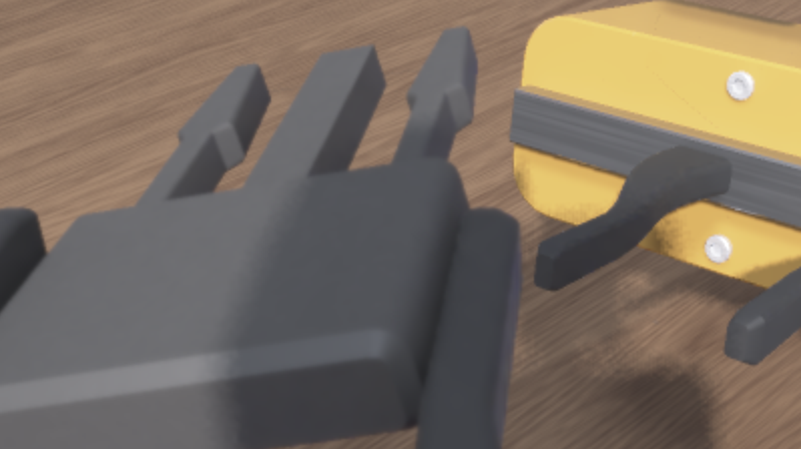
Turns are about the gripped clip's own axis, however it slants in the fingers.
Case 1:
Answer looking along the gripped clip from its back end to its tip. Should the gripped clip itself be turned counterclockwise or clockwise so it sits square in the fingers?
clockwise
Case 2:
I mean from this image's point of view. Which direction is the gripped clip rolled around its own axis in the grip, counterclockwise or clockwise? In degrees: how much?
counterclockwise, 12°
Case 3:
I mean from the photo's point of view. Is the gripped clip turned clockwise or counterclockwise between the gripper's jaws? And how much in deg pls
counterclockwise, 12°
